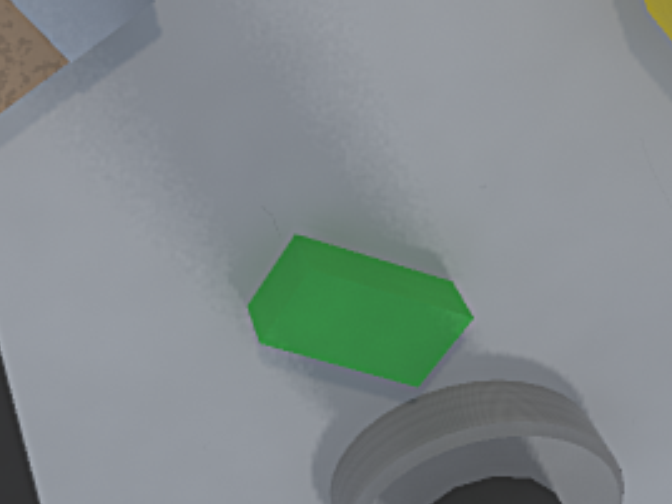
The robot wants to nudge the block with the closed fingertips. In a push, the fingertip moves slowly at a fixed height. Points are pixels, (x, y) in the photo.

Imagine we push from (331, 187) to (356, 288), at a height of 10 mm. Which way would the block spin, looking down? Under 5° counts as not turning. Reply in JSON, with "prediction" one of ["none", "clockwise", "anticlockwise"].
{"prediction": "anticlockwise"}
